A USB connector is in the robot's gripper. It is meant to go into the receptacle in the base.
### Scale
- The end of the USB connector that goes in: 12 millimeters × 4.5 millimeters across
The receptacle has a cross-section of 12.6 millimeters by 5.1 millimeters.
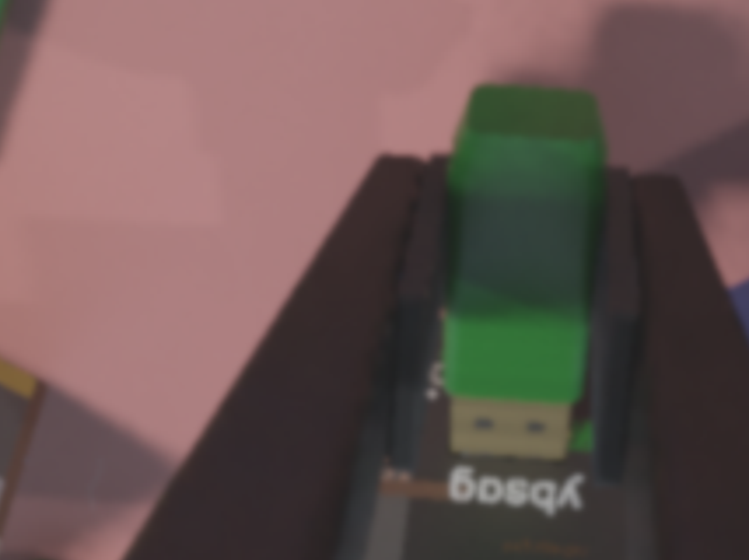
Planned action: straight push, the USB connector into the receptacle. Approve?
Yes. It's lined up and straight, so guide it straight in.
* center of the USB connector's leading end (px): (509, 438)
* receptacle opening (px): (509, 438)
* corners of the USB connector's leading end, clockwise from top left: (454, 416), (566, 423), (564, 460), (450, 452)
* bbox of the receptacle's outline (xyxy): [447, 414, 569, 463]
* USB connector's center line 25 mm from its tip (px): (519, 291)
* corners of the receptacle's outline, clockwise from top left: (452, 414), (569, 422), (567, 463), (447, 455)
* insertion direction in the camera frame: [-0.08, 0.73, 0.67]
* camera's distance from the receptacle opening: 19.5 cm
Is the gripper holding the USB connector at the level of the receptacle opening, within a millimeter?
yes
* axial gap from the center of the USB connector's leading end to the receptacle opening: 0.2 mm
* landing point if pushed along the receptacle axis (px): (509, 439)
